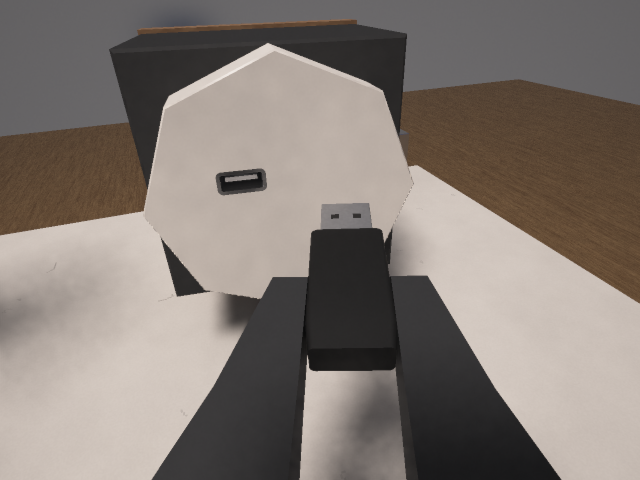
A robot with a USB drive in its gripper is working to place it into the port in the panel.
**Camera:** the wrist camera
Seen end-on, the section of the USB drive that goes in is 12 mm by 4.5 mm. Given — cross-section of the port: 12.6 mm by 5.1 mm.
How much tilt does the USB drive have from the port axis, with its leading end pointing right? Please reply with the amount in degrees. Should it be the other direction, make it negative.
15

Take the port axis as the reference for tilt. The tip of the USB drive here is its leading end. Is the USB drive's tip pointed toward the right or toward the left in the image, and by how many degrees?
Toward the right, 15°

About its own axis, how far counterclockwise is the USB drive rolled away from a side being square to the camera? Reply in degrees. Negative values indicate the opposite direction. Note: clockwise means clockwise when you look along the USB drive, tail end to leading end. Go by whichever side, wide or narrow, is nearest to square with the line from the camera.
-1

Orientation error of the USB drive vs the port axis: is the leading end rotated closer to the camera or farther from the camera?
Closer

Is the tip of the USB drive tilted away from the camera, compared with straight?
No
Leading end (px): (345, 210)
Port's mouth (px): (241, 181)
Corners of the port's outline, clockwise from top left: (219, 176), (261, 171), (263, 187), (221, 192)
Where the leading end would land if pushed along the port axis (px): (322, 172)
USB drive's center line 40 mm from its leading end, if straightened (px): (408, 313)
